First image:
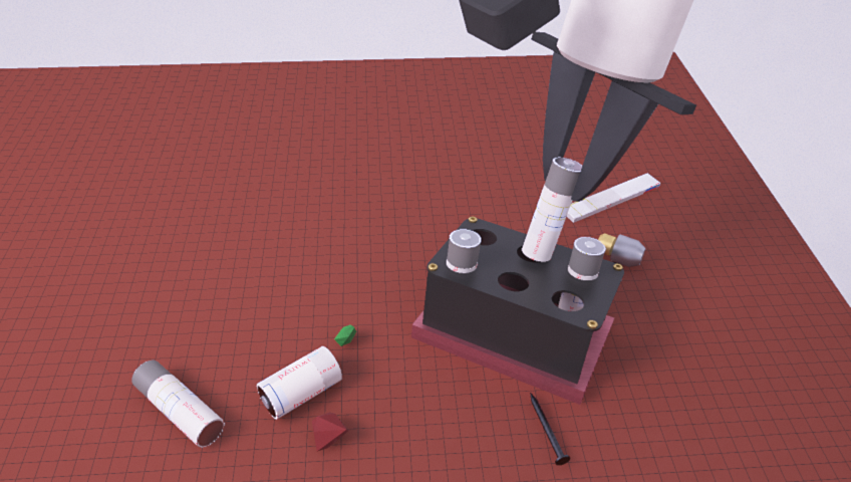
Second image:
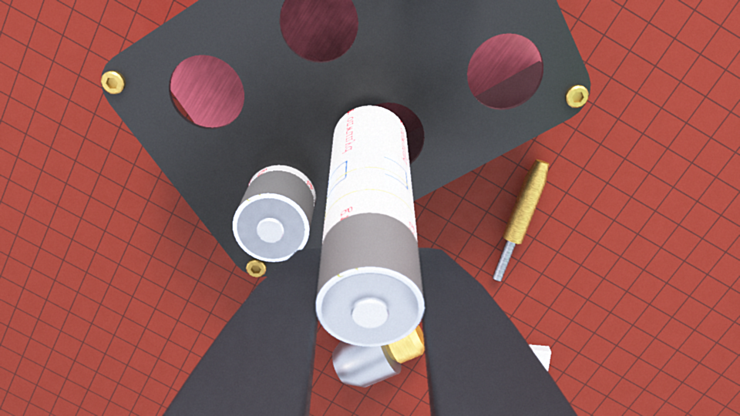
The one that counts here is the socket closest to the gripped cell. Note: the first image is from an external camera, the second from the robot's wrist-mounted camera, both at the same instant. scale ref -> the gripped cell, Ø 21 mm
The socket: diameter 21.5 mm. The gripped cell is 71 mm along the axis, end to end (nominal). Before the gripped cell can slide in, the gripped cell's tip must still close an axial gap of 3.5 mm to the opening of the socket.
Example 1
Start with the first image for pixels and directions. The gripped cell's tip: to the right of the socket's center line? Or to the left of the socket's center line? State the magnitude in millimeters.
Right, 3 mm
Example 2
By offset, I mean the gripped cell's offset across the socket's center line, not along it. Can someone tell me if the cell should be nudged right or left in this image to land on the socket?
It should be nudged left.
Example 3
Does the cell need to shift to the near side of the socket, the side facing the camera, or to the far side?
far
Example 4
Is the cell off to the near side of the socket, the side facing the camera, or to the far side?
near
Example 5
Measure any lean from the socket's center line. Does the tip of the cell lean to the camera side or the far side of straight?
It leans to the camera side, by 7.4°.
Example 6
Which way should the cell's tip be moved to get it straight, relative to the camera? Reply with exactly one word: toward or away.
away
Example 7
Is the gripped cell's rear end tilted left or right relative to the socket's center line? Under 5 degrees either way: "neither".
Right
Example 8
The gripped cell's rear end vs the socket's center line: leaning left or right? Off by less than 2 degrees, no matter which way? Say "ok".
Right
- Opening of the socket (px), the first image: (531, 253)
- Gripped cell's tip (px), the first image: (536, 253)
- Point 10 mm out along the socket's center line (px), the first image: (534, 242)
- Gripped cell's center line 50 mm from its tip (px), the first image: (559, 190)
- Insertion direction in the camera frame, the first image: [-0.08, 0.81, 0.58]
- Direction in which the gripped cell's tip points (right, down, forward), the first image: [-0.22, 0.85, 0.48]
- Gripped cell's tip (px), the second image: (369, 138)
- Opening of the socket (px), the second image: (388, 138)
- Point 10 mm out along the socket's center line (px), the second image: (389, 149)
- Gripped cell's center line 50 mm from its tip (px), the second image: (369, 246)
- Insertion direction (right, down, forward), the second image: [0.00, -0.42, 0.91]
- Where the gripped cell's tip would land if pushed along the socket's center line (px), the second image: (369, 134)
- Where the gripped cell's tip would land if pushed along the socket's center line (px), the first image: (535, 257)
